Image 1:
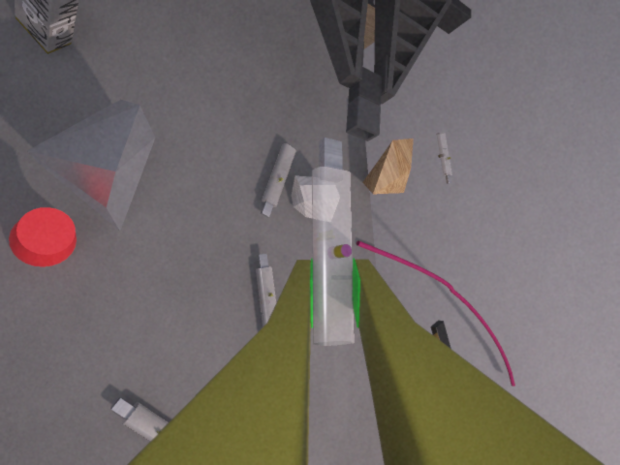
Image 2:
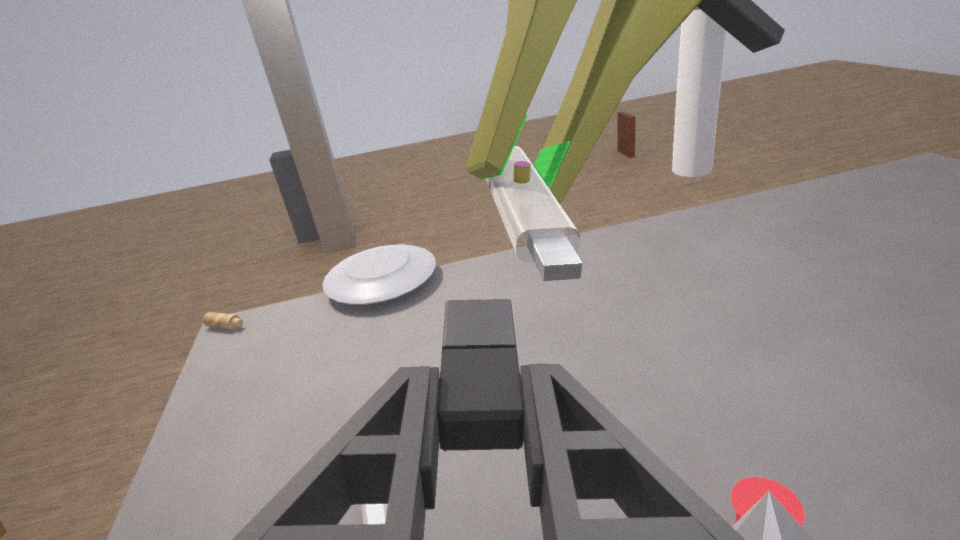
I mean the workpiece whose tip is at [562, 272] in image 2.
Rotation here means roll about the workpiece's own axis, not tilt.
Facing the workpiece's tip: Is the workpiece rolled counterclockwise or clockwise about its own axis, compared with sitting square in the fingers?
Counterclockwise
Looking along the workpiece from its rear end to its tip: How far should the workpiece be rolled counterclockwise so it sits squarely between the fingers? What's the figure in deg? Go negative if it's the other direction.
31
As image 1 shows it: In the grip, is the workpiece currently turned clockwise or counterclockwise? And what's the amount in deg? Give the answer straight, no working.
Clockwise, 31°
